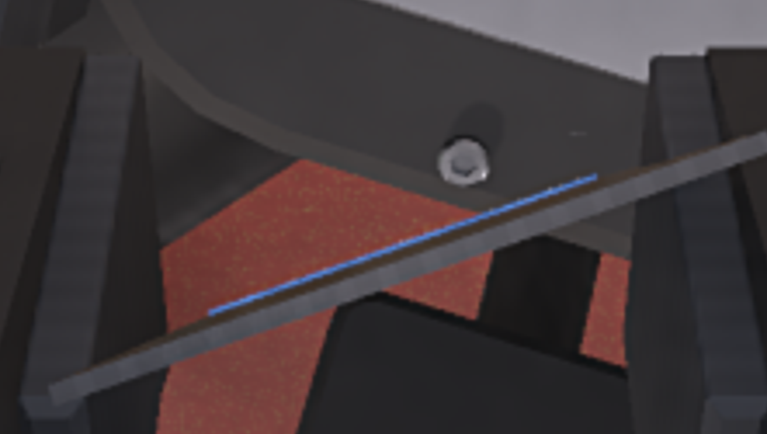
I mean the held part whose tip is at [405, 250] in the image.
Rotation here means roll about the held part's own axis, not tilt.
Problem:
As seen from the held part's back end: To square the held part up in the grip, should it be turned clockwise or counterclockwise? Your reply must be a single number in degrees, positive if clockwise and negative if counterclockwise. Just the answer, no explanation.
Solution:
19.1
